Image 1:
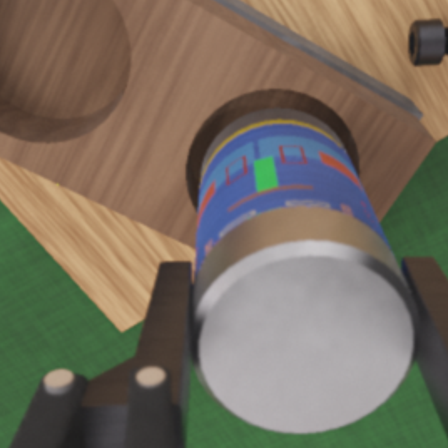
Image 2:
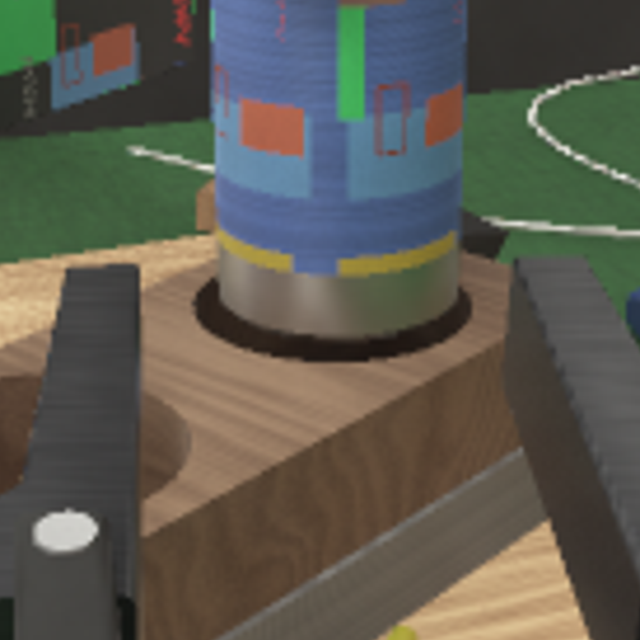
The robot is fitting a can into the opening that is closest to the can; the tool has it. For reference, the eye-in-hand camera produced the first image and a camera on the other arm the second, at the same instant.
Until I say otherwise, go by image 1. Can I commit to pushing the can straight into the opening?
Yes. It's lined up and straight, so guide it straight in.
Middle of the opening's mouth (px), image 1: x=272, y=175
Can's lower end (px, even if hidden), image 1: x=275, y=179
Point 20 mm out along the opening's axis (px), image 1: x=277, y=200
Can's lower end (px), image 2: x=338, y=296
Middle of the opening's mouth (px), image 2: x=331, y=303
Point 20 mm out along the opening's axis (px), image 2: x=332, y=206
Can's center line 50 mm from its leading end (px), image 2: x=338, y=46
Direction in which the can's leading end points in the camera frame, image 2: [0.03, 0.93, 0.37]
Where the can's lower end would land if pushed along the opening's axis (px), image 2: x=337, y=302
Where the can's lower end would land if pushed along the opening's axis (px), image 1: x=275, y=178
